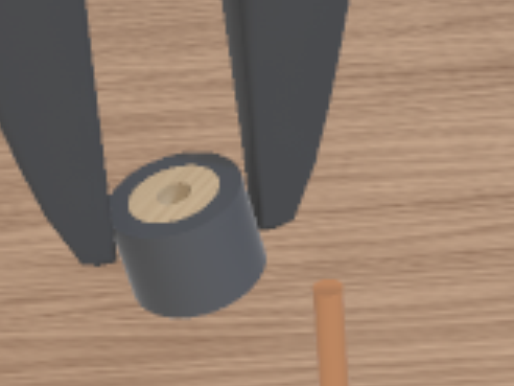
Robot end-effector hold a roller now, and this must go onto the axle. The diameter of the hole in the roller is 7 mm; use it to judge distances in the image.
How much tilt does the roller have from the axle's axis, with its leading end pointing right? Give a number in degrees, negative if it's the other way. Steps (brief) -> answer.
Leading end at [200, 275]
20 mm back along its center line: [173, 194]
If it were straight, that would be at [192, 187]
The difference has a component of 18.8 px left
At about 5.19 px/mm, that's 18.8 / 5.19 = 3.6 mm
Its top leans asin(3.6 / 20) = 10° that way, so its leading end points right
Answer: 10
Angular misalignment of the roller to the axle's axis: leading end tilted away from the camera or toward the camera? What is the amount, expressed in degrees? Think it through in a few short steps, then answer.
If it were straight, the roller would be seen about 57° from end-on
It's seen about 54° from end-on
Its top leans 57 - 54 = 3° toward the camera, so its leading end points away from the camera
Answer: 3 degrees away
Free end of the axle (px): [327, 287]
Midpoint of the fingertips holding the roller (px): [185, 240]
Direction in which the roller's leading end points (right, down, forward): [0.23, 0.85, 0.47]
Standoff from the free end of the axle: 6.1 mm
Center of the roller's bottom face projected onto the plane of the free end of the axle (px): [203, 301]
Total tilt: 11 degrees
